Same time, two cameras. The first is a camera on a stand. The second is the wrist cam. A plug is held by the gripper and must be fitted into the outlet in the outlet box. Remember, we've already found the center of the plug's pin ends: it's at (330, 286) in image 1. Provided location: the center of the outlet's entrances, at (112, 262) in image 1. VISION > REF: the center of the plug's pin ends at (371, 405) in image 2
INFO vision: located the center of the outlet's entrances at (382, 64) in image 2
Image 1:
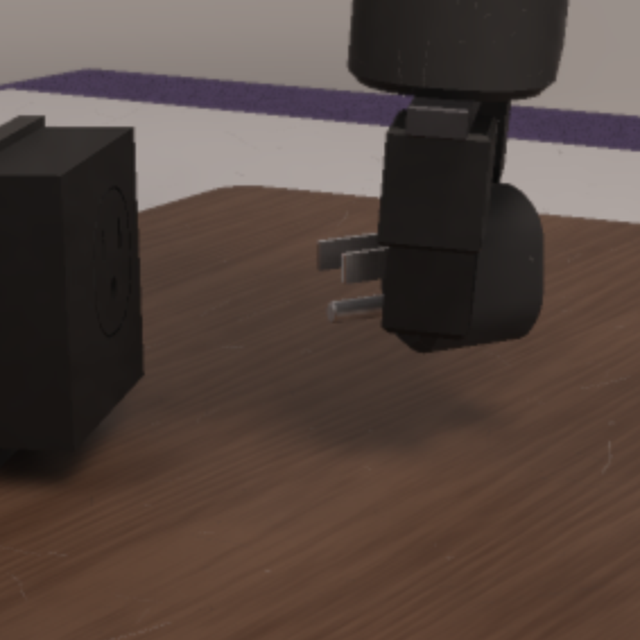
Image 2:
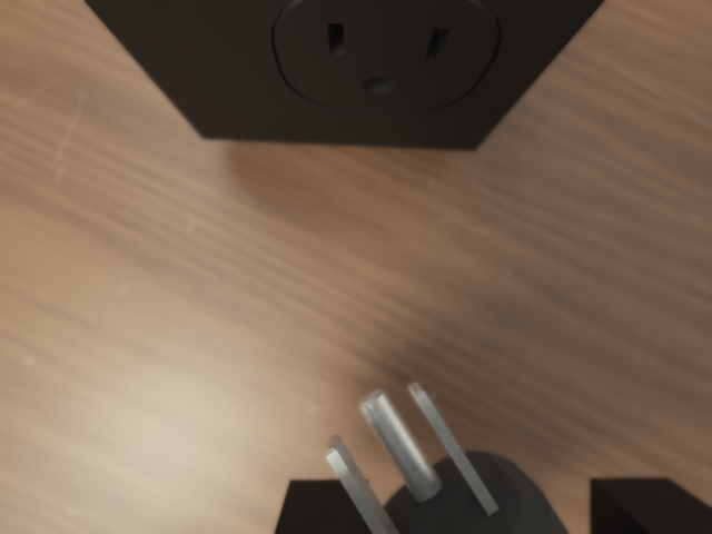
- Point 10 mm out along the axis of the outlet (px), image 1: (157, 262)
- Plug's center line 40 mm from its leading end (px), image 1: (500, 262)
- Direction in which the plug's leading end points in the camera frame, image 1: [-0.95, 0.15, -0.27]
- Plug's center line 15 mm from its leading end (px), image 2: (430, 499)
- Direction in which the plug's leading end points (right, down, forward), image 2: [-0.54, -0.84, 0.07]
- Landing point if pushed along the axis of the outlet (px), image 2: (381, 81)
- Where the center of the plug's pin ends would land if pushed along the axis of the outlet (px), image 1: (113, 281)
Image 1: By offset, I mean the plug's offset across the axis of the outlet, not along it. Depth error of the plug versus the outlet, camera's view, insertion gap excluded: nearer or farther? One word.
farther
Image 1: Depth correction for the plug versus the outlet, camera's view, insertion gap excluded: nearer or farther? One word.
nearer
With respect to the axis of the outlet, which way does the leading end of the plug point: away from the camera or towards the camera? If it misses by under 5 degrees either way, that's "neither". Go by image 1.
Towards
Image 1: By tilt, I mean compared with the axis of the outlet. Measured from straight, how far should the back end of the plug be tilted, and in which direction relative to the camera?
33.6°, toward the camera
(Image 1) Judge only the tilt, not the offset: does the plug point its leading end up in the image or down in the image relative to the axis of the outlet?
Down
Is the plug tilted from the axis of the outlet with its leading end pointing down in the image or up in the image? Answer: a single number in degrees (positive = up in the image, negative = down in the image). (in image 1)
-8.3
